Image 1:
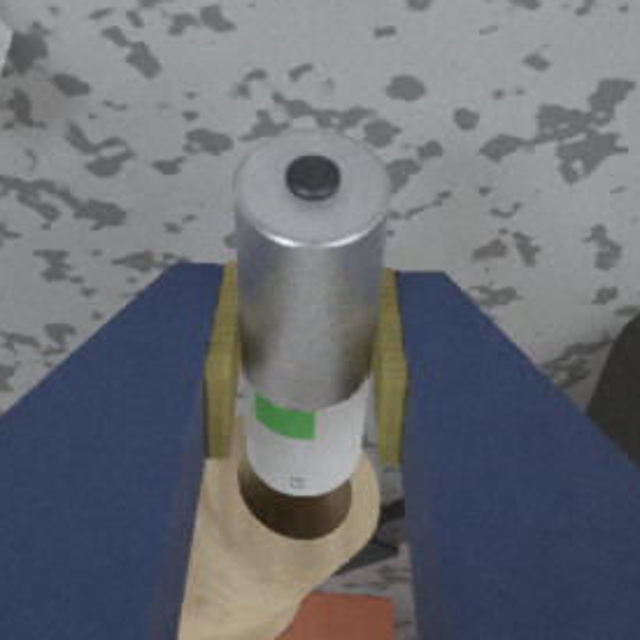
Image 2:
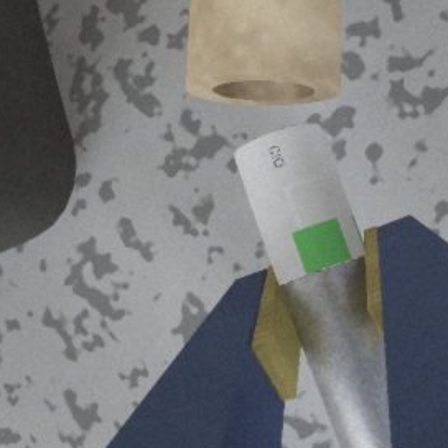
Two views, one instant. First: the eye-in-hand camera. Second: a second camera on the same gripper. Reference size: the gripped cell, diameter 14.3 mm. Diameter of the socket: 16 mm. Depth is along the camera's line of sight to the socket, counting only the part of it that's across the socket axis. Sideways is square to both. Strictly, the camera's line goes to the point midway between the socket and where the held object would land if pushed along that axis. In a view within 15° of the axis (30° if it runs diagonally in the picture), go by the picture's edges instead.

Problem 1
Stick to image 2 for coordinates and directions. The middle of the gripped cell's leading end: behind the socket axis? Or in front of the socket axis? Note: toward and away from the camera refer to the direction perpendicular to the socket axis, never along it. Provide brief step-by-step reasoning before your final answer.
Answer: Image 2: tip at (276, 139), socket at (263, 91)
Image 1: tip at (303, 447), socket at (295, 484)
Let g be the gap along the axis, d the offset away from image 2's camera, and s the offset to the right in image 2
s ≈ 2.2 mm
In image 2 it looks 7.5 mm out along the axis: 0.98 g + 0.2 d = 7.5
In image 1 it looks 4.3 mm out along the axis: 0.54 g + 0.8 d - 0.27 s = 4.3
Solving: g = 7.4 mm, d = 1.1 mm
Final answer: behind
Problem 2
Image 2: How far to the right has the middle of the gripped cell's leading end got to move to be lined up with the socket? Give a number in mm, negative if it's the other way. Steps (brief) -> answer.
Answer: Tip at (276, 139), socket at (263, 91)
Gap along the axis ≈ 7.4 mm
Pushed straight in, it lands at (277, 92)
Its miss has a component of 13.8 px to the right
Scale that way ≈ 6.37 px/mm
Offset = 13.8 / 6.37 = 2.2 mm
Final answer: -2.2
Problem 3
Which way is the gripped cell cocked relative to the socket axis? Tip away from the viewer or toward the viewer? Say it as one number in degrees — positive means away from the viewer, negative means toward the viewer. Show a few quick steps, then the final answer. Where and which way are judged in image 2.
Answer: If it were straight, the gripped cell would be seen about 82° from end-on
It's seen about 77° from end-on
Its tail end leans 82 - 77 = 5° toward the viewer, so its tip points away from the viewer
Final answer: 5
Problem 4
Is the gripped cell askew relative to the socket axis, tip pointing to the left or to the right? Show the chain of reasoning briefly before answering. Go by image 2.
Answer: Tip at (276, 139)
30 mm back along its center line: (343, 322)
If it were straight, that would be at (277, 332)
The difference has a component of 65.2 px to the right
At about 6.58 px/mm, that's 65.2 / 6.58 = 9.9 mm
Its tail end leans asin(9.9 / 30) = 19° that way, so its tip points to the left
Final answer: left
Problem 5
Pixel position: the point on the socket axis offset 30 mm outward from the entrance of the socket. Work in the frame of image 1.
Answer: (392, 375)
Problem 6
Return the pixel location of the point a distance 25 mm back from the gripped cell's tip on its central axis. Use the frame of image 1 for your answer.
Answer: (307, 338)
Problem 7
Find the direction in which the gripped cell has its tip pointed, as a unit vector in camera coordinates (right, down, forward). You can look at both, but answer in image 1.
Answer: [-0.06, 0.74, 0.67]
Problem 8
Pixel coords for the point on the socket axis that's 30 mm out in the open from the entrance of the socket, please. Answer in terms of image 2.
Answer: (262, 285)
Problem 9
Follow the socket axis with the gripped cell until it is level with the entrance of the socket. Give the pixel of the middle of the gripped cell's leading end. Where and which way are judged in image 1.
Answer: (283, 470)
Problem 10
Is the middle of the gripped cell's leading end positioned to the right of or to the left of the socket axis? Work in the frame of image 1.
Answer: left
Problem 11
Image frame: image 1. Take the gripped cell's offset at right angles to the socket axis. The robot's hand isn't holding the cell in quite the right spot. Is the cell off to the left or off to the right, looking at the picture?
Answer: It's off to the left.
